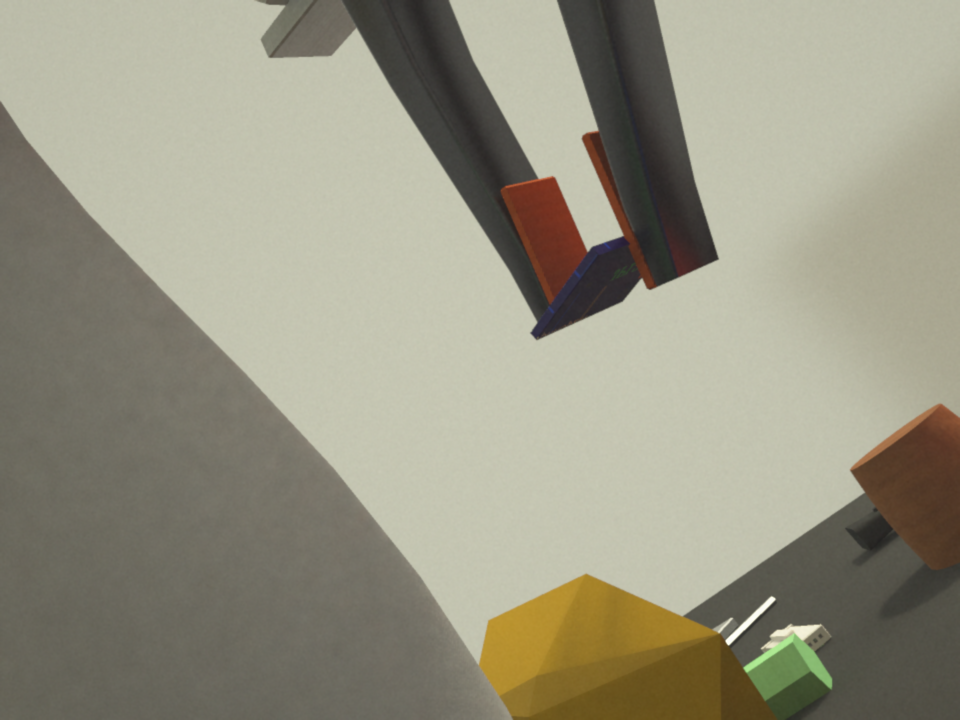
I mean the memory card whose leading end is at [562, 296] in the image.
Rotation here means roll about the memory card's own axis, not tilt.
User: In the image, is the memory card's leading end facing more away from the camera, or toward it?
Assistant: toward

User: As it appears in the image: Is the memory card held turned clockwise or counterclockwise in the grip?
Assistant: counterclockwise

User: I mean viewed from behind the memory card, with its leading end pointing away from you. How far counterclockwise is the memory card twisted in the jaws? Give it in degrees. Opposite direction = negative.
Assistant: -24
